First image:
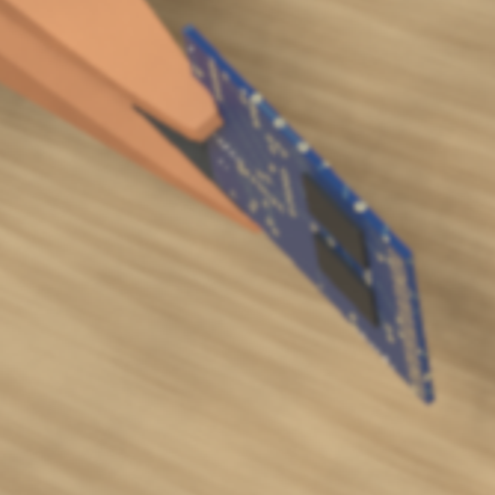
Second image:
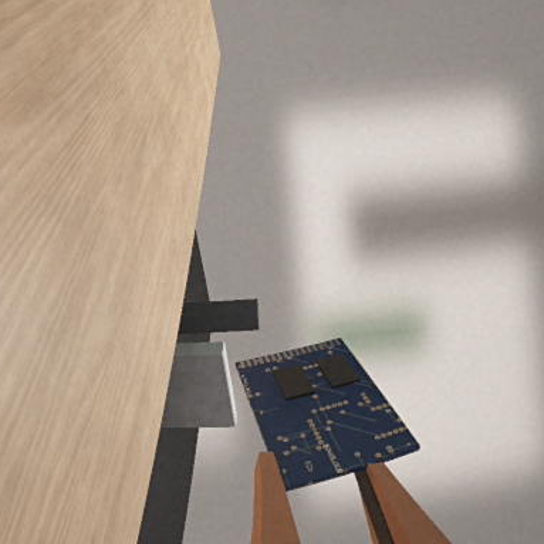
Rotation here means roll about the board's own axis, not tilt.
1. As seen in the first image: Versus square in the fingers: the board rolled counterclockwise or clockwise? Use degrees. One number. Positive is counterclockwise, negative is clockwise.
-12.5
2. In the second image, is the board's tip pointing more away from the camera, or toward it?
Away
